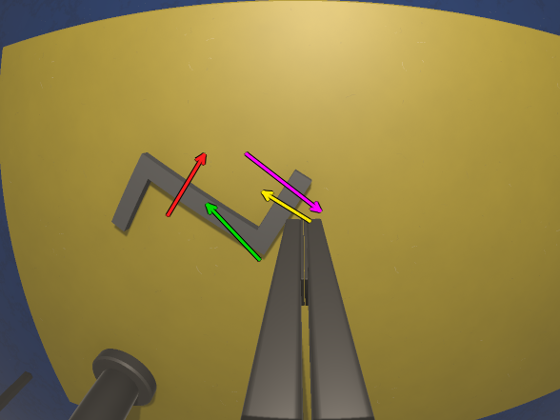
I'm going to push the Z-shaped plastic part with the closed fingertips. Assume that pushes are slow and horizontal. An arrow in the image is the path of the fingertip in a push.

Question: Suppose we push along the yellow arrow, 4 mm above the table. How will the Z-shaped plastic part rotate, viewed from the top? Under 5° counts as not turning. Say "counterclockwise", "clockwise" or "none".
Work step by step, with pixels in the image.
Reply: The push goes from (309, 220) to (263, 192).
In the image, it goes mostly left.
The center of mass is at (202, 203).
The push's line passes above the center of mass.
Pushing left, above the center of mass, turns it counterclockwise.
Answer: counterclockwise
